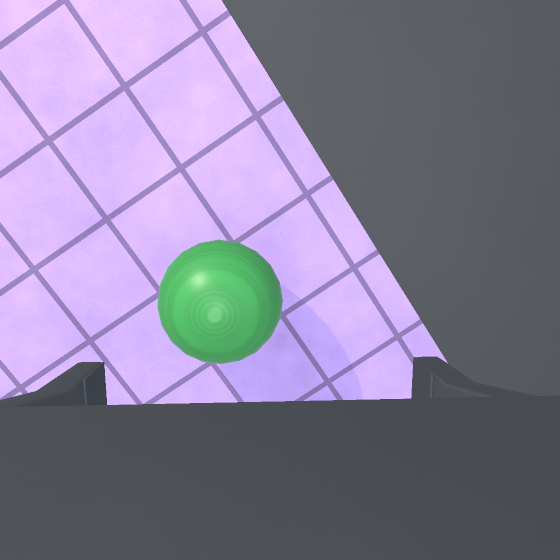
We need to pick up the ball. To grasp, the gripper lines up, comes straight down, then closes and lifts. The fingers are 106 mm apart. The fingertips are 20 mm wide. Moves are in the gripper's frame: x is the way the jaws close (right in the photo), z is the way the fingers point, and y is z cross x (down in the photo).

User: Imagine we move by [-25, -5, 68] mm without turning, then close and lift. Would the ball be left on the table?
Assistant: Yes.
